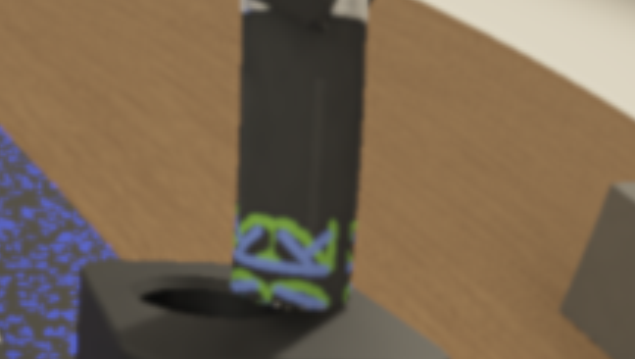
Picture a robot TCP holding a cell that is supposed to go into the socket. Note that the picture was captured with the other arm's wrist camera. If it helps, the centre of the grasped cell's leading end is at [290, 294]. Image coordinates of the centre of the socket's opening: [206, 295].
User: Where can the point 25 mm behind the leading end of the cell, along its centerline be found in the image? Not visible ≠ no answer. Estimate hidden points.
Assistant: [302, 80]
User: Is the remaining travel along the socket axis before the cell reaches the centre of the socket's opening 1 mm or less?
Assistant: Yes
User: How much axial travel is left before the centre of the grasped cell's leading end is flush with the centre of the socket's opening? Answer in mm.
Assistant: 0.4 mm
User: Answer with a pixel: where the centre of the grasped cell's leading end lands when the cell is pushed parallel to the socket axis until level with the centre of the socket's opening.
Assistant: [289, 297]
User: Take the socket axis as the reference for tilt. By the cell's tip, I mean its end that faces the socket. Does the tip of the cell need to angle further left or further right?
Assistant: Further left
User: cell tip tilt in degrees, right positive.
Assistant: 2
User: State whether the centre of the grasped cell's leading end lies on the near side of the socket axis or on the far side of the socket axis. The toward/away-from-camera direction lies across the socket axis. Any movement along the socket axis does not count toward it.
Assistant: Far side
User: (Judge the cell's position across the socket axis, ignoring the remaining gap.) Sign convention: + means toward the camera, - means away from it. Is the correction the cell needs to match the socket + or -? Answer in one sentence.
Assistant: The correction is +.
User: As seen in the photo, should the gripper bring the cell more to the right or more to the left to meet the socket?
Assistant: It should bring it more to the left.
